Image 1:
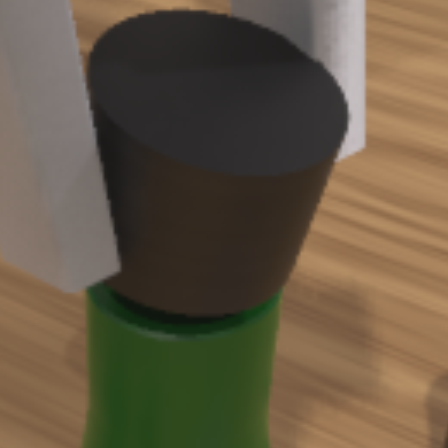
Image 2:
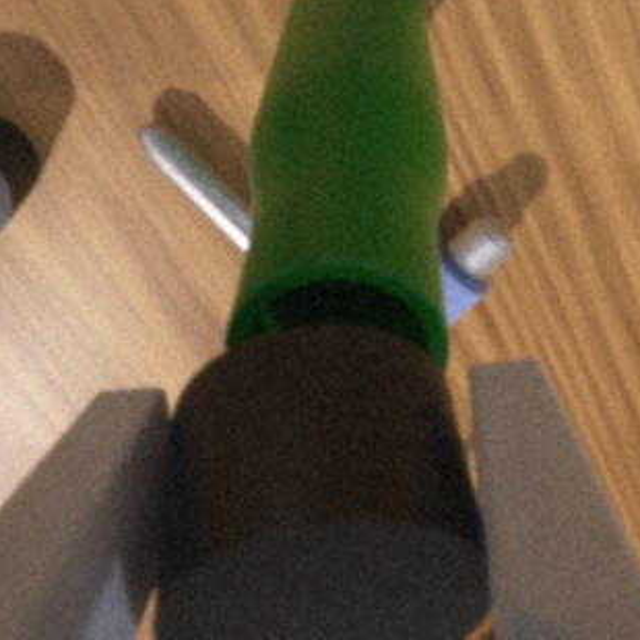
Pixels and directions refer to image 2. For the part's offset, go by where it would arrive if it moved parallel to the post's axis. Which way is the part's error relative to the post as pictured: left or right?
Left

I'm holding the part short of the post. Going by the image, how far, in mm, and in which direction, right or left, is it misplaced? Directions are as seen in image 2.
1.8 mm, left

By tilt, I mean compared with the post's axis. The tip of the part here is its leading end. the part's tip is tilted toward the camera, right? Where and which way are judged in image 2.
yes

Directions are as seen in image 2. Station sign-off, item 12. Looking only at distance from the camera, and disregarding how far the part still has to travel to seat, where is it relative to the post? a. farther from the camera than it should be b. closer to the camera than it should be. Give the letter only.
a

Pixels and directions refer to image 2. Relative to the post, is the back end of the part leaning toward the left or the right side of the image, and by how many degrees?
Toward the right side, 8 degrees

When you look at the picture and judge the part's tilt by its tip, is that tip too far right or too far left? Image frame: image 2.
The tip is too far left.
